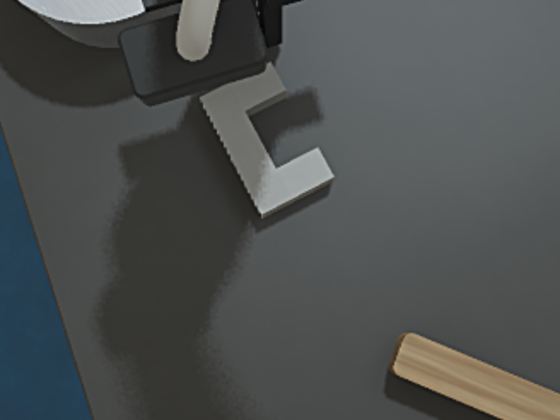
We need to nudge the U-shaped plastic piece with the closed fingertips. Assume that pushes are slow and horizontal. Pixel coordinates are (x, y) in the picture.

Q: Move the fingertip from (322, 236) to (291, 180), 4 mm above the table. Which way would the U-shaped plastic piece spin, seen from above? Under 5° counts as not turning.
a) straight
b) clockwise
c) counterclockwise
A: a
